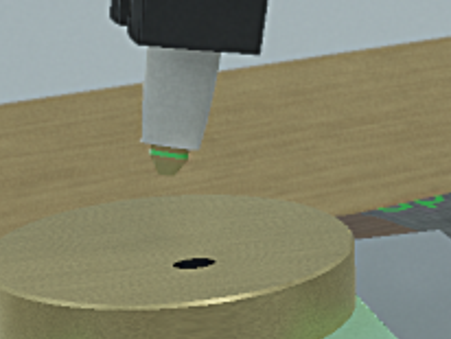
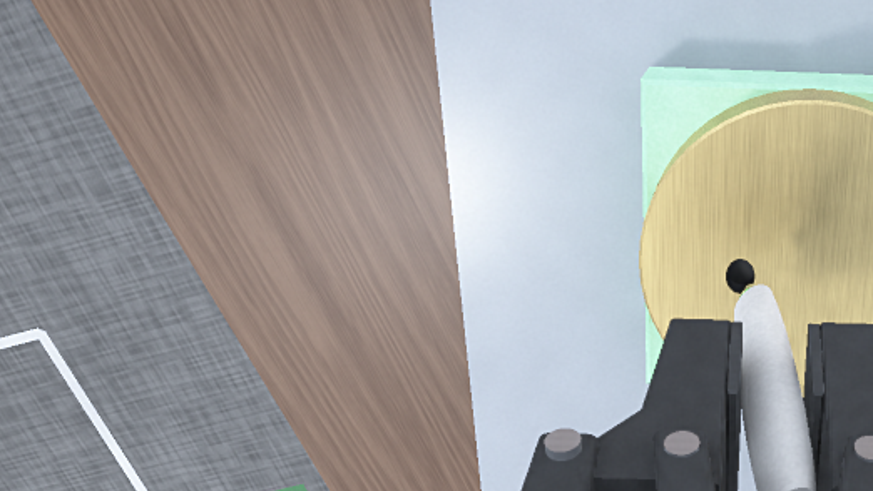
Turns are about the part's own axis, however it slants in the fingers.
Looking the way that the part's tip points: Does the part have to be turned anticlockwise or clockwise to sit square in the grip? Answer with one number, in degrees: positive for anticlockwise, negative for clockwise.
21.7
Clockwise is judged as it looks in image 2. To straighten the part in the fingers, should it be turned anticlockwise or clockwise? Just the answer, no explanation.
anticlockwise
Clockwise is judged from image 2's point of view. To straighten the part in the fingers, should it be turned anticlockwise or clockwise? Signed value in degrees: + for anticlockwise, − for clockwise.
21.7
